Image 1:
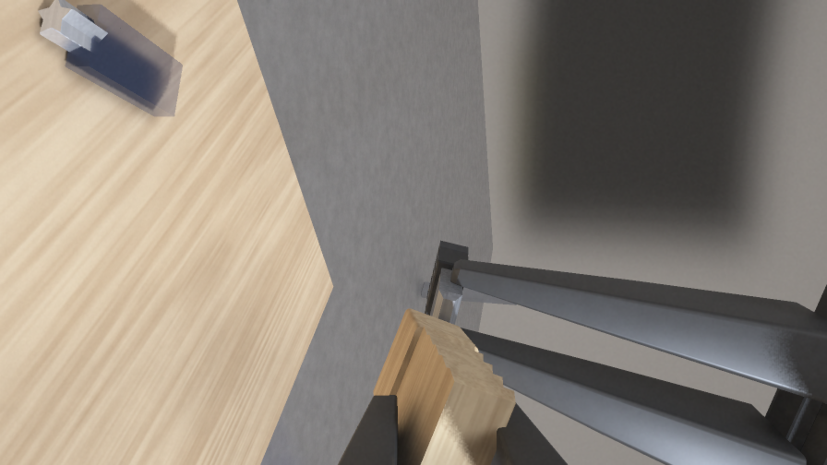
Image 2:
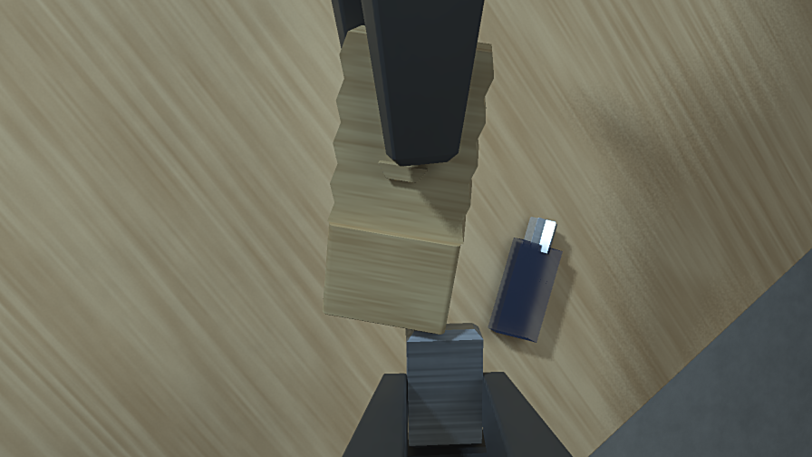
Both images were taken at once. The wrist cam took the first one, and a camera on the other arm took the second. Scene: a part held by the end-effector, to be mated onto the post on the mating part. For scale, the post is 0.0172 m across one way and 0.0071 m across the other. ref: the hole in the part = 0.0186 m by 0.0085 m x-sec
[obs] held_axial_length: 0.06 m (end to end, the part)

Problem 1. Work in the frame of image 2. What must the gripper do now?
Tilt the part's back end 8° left and 10° away from the camera, pivoting on its leading end. Roll it 9° counterclockwise, as seen from its back end. Shift the part 13 mm right and 4 mm towards the camera. Then slide it straight on.

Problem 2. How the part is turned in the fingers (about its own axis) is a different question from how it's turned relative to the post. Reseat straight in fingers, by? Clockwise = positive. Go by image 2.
-23°

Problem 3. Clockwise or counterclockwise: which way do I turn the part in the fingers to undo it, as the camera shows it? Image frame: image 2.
counterclockwise
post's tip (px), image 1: (443, 321)
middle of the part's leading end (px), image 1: (417, 360)
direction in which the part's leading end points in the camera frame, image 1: [-0.13, -0.10, 0.99]
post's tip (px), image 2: (443, 326)
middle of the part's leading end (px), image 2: (388, 304)
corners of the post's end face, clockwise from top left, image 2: (413, 324), (472, 322), (474, 329), (414, 331)
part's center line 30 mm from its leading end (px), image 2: (403, 185)
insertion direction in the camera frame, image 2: [0.02, 0.97, 0.25]
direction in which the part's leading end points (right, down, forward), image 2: [-0.12, 0.90, 0.42]
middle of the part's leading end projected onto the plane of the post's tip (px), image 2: (388, 320)
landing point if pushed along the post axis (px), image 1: (418, 355)

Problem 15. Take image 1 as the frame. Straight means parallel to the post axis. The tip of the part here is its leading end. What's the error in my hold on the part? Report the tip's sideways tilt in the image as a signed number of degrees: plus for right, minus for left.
-11°

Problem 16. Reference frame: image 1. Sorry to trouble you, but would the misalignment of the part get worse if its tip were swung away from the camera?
Yes

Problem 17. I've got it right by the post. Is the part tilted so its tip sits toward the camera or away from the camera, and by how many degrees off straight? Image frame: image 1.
Tip away from the camera, 7°
